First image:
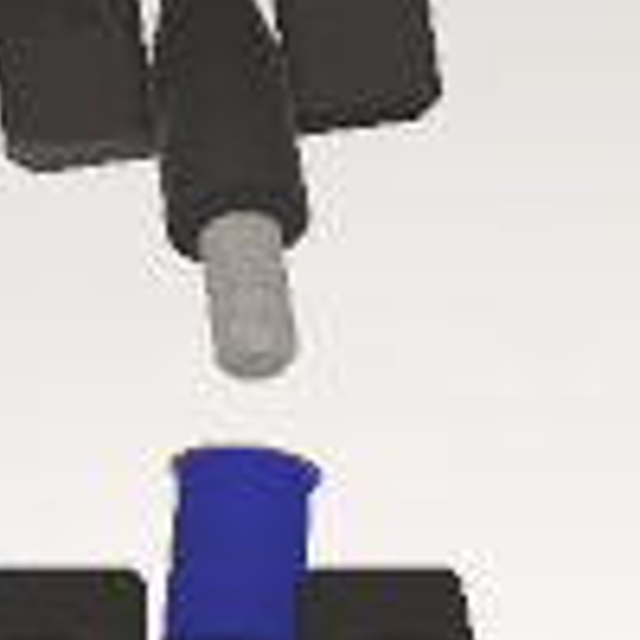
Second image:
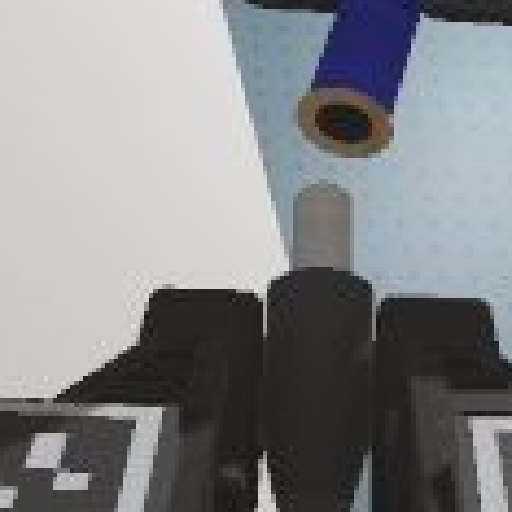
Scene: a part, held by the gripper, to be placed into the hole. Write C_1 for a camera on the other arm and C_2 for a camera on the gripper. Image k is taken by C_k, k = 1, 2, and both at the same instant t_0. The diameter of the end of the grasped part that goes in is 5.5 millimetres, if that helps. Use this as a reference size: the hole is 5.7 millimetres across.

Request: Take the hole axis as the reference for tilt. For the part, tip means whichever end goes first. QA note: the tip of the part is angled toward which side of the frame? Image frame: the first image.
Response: Right
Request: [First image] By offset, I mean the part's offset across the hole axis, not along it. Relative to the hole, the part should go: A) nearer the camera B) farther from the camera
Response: A
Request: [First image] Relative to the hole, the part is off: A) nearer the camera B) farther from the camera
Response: B
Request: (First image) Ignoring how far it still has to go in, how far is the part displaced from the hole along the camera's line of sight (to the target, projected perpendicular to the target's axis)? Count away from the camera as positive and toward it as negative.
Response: +1.5 mm
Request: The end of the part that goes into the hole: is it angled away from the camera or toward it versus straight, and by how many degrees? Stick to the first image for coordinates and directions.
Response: Toward the camera, 7°
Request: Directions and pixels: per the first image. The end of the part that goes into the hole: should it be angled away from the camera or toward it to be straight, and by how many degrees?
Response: Away from the camera, 7°
